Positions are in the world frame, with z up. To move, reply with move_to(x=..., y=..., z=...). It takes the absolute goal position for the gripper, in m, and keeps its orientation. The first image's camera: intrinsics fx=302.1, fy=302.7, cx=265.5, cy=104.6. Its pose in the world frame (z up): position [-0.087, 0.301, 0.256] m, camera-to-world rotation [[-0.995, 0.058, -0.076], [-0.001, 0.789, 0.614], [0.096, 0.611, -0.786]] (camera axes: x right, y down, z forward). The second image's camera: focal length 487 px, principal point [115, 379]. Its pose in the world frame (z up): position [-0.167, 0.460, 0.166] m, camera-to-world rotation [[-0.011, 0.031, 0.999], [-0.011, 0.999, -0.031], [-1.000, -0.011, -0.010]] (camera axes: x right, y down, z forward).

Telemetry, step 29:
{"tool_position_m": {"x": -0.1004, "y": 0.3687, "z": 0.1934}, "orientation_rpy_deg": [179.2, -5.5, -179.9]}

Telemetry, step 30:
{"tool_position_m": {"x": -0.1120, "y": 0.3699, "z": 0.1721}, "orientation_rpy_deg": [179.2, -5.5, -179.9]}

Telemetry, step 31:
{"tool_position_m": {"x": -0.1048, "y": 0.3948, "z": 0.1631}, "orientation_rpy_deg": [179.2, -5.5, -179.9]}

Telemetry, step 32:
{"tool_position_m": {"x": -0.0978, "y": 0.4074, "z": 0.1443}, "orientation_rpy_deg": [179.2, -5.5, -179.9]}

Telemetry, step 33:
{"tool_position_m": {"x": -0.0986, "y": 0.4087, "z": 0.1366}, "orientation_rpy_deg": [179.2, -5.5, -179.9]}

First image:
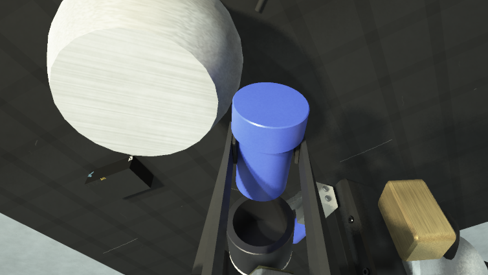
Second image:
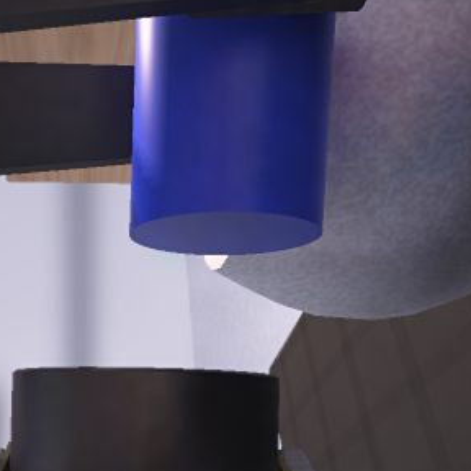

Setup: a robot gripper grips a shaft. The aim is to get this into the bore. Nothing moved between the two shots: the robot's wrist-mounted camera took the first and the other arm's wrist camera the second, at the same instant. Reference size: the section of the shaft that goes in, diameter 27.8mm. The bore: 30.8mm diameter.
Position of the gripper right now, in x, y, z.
{"x": -0.0986, "y": 0.4087, "z": 0.1366}
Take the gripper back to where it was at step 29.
move_to(x=-0.1004, y=0.3687, z=0.1934)
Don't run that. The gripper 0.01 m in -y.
move_to(x=-0.0986, y=0.3987, z=0.1366)
